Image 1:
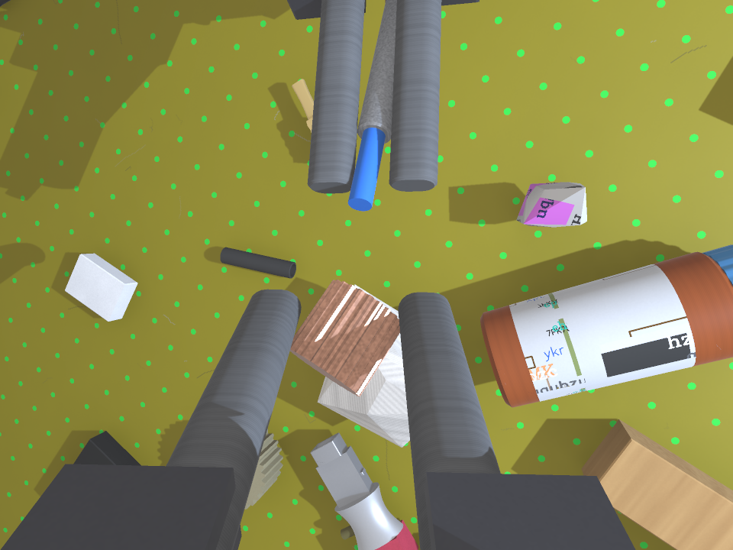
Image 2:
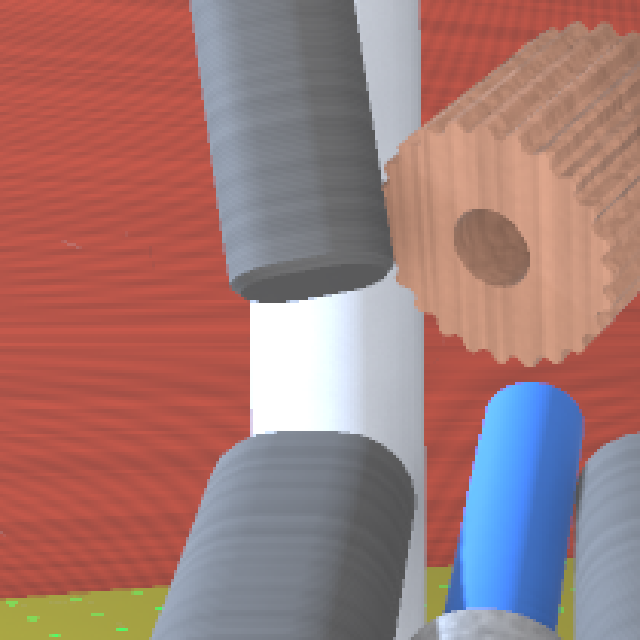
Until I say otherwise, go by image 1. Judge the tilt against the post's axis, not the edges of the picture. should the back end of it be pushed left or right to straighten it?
right

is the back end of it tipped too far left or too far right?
left

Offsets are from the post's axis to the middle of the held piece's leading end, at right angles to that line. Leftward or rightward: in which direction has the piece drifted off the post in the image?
Rightward

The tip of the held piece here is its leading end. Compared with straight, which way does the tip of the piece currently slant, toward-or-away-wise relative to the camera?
Toward the camera

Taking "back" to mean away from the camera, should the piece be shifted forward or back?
forward
